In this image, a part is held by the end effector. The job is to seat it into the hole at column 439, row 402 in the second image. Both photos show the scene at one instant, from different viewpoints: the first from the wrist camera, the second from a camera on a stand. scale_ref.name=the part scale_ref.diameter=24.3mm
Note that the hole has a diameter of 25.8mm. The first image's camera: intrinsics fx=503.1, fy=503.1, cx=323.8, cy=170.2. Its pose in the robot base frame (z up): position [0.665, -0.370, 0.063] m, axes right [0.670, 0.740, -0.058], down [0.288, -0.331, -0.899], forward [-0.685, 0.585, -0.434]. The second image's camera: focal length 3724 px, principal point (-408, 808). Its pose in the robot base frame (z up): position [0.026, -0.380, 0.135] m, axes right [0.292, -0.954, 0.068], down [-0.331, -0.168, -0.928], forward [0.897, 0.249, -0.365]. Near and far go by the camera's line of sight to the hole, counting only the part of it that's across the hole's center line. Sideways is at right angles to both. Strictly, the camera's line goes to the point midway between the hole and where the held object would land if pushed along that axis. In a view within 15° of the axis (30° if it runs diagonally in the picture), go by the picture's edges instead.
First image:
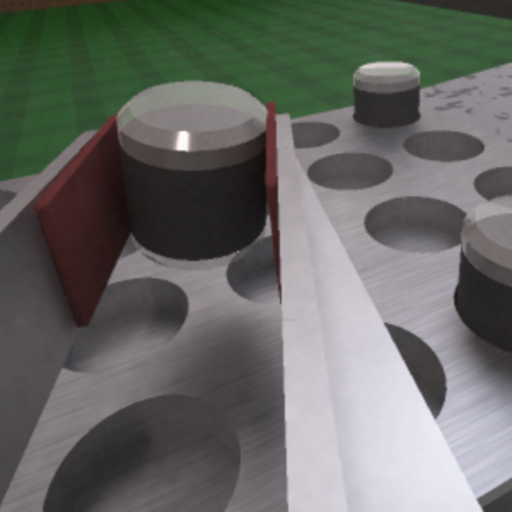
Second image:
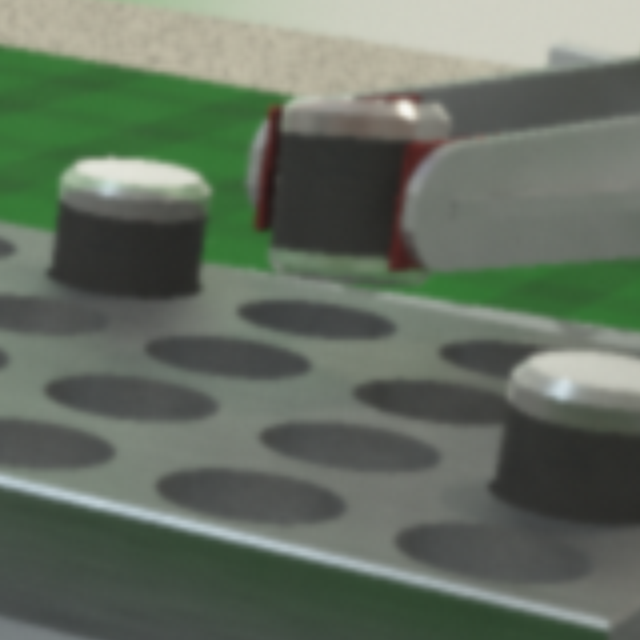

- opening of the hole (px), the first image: (120, 319)
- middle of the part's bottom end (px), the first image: (201, 234)
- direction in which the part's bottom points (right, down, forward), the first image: [-0.09, 0.86, 0.51]
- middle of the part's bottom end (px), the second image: (349, 280)
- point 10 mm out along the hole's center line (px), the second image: (450, 336)
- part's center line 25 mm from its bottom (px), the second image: (366, 111)
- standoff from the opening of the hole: 15 mm
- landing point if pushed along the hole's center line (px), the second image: (335, 376)
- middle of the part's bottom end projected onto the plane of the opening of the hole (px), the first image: (213, 296)
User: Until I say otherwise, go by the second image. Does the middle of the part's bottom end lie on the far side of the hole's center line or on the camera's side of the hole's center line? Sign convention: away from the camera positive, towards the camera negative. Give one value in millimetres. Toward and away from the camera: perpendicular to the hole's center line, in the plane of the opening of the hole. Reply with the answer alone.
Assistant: 8
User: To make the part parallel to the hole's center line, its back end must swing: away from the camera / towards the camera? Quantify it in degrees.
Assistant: towards, 9°
